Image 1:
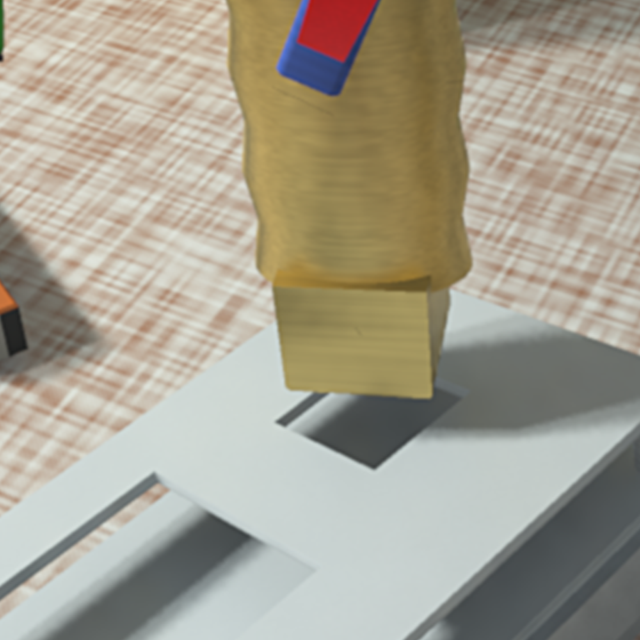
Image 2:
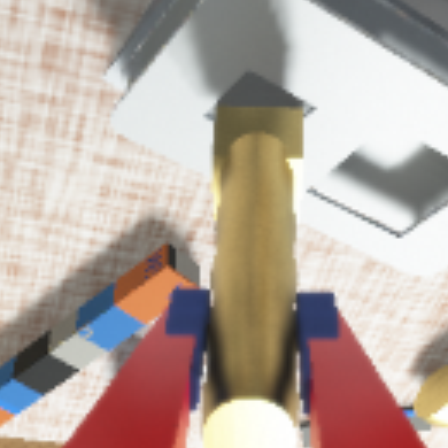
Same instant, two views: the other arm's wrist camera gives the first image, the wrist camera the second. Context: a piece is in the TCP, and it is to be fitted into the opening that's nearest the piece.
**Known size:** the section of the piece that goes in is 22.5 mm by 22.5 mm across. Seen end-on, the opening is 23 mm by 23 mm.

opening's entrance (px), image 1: [371, 406]
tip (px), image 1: [370, 350]
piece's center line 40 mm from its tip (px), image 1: [351, 128]
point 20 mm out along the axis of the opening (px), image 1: [348, 305]
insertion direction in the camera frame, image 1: [0.19, 0.80, 0.56]
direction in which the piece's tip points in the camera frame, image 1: [0.09, 0.78, 0.63]
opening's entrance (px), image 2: [259, 112]
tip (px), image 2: [258, 138]
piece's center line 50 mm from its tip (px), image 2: [254, 279]
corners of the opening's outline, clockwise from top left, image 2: [247, 69], [316, 107], [269, 151], [202, 116]
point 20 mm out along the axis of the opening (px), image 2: [254, 166]
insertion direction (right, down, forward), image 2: [0.06, -0.81, 0.59]
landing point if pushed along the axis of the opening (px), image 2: [261, 107]
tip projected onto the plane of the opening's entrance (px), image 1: [383, 408]
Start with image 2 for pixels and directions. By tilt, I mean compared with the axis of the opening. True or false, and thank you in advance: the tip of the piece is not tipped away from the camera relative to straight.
False
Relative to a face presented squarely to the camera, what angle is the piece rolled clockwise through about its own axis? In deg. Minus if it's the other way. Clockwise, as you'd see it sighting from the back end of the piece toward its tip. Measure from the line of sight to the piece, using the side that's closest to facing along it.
0
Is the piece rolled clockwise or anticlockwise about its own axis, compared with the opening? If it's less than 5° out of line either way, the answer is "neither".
anticlockwise
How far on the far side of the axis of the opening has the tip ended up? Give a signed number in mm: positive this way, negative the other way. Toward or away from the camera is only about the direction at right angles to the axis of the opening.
-2.1
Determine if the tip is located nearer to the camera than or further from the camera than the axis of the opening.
nearer
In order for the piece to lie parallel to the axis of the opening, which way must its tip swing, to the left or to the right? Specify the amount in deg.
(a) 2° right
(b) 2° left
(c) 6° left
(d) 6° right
a
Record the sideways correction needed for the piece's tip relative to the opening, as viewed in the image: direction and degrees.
Right, 2°
